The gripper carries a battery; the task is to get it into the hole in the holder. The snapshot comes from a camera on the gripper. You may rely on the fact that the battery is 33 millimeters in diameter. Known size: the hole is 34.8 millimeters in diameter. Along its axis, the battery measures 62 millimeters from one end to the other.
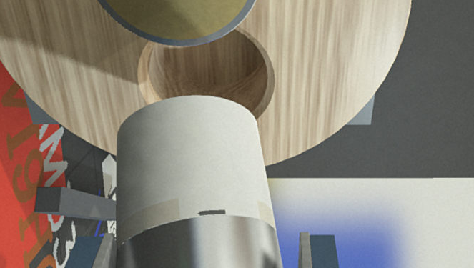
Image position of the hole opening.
[206, 81]

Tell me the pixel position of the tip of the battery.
[188, 135]

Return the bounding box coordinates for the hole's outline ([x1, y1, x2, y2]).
[144, 25, 267, 130]

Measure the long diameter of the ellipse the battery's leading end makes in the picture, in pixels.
141 px

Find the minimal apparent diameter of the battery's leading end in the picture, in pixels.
74 px

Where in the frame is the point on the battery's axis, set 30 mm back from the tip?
[199, 258]

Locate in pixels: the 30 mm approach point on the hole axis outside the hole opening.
[193, 145]

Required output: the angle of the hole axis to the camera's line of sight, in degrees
31°

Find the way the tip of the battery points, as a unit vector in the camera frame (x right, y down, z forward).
[-0.18, -0.80, 0.57]

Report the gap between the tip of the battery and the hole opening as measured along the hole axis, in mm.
26.8 mm

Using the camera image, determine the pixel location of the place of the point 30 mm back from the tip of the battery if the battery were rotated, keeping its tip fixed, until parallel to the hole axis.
[167, 229]

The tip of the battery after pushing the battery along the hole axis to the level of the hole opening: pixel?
[201, 79]

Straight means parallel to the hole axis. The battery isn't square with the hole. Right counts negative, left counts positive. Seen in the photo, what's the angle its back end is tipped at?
-15°

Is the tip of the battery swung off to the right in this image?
No.

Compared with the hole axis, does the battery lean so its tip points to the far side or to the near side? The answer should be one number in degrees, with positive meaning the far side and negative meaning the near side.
-19
